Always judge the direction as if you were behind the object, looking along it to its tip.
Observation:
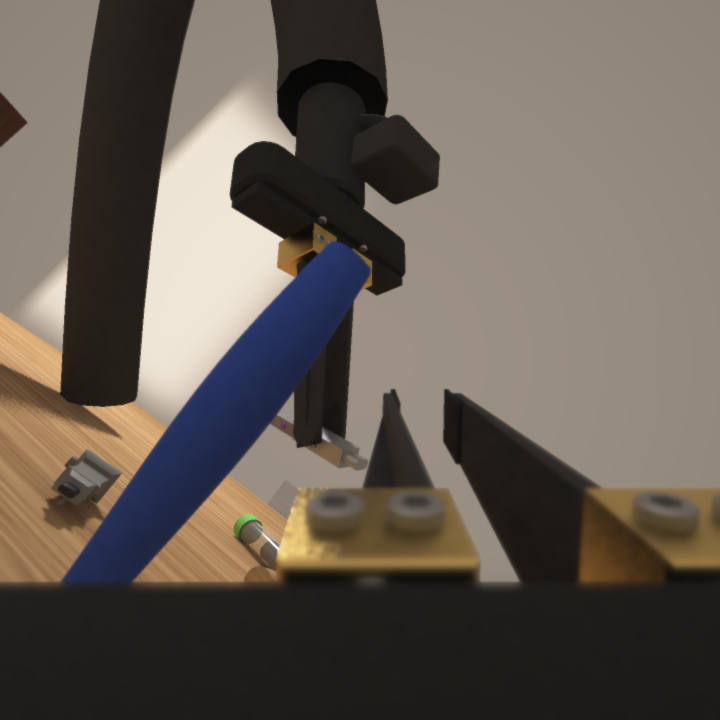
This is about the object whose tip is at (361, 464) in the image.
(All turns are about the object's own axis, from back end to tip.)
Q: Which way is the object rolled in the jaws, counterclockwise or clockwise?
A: clockwise
